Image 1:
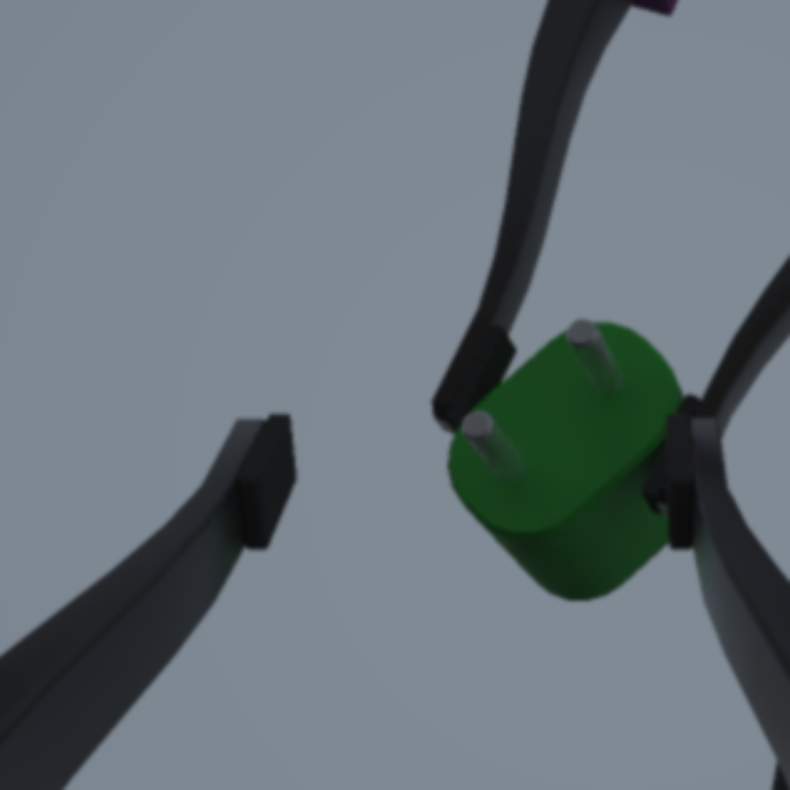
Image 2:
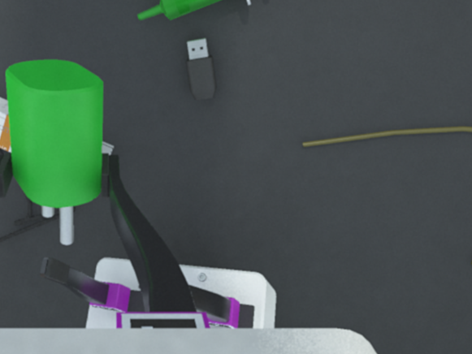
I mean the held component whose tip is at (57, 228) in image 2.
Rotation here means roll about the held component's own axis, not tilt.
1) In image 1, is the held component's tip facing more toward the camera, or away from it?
toward
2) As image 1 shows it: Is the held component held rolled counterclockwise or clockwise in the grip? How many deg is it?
clockwise, 25 deg
